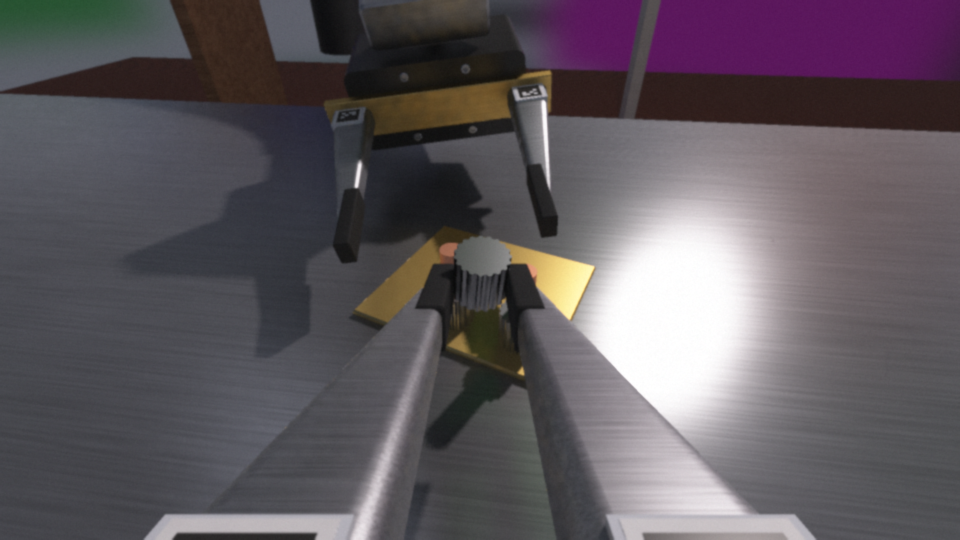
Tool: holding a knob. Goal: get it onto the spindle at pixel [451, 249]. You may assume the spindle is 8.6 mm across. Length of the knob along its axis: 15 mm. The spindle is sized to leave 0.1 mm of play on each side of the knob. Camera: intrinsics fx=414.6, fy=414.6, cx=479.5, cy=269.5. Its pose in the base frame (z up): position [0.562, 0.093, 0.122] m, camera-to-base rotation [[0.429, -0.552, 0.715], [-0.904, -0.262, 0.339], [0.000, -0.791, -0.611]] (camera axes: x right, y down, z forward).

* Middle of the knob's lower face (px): (479, 290)
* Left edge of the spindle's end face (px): (439, 249)
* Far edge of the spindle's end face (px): (451, 242)
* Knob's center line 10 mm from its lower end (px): (481, 267)
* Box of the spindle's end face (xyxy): [439, 242, 463, 256]
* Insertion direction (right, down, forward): [0.00, 0.79, 0.61]
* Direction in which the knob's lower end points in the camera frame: [-0.06, 0.69, 0.72]
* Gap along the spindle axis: 0.4 cm
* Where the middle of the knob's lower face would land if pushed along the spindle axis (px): (479, 301)

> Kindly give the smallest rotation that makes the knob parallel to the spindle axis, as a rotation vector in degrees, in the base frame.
[-7, 6, 0]

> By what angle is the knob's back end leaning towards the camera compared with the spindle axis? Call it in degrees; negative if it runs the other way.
8.5

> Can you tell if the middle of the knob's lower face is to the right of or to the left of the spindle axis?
Right

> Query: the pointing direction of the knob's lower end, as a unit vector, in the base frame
[0.10, 0.12, -0.99]

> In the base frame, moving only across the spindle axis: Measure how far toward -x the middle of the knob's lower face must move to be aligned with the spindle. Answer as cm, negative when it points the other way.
-2.1

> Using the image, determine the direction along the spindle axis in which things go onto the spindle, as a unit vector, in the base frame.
[0.00, 0.00, -1.00]

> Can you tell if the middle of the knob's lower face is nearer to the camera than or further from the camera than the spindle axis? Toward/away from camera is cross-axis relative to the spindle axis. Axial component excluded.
Nearer

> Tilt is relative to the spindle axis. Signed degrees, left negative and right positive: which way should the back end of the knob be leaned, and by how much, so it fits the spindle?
-3.2°

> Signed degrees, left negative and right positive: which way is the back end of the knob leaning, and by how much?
+3.2°

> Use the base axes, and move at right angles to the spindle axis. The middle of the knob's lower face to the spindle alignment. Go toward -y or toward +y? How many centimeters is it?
2.1 cm +y
